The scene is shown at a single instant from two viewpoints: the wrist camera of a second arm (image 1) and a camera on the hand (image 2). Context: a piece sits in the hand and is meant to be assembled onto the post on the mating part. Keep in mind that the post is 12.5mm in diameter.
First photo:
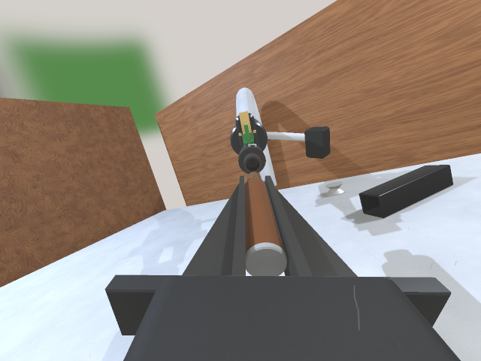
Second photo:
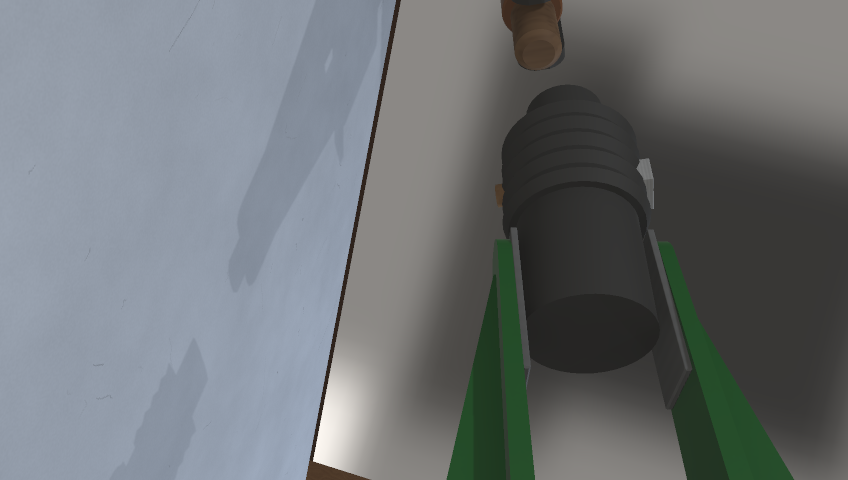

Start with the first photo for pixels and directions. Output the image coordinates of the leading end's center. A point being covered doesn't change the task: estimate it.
x=252, y=164
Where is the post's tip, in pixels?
x=253, y=177
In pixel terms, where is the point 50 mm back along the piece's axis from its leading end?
x=250, y=154
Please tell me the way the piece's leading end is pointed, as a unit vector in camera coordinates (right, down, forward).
[-0.01, 0.34, -0.94]
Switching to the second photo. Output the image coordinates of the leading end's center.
x=563, y=115
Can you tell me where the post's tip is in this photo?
x=538, y=54
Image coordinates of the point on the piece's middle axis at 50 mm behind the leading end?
x=582, y=278
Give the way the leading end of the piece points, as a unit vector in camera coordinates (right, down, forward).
[0.06, -0.74, 0.67]
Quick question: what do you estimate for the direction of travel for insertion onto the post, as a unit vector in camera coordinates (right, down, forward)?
[0.02, -0.73, 0.68]
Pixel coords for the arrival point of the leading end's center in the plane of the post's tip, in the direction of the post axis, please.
x=552, y=51
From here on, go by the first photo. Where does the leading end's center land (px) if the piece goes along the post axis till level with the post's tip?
x=254, y=173
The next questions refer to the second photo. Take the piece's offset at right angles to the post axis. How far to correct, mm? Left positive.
4 mm
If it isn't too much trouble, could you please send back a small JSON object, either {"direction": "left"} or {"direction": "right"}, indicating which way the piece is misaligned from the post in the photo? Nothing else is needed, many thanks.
{"direction": "right"}
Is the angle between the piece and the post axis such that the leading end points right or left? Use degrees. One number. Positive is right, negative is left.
2
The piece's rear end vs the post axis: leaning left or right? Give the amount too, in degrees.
Left, 2°
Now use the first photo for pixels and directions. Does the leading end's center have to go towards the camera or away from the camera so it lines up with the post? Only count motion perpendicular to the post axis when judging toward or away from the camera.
Away
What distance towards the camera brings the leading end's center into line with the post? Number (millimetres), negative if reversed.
-4
